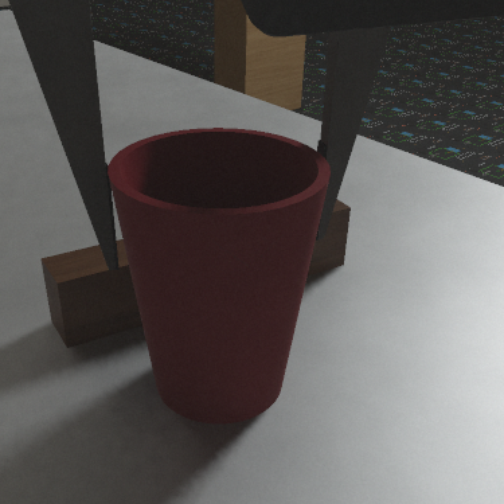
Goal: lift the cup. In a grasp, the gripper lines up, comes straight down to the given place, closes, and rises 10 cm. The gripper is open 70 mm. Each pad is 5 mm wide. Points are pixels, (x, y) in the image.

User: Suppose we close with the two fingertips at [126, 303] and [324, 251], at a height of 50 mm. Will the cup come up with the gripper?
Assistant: Yes.
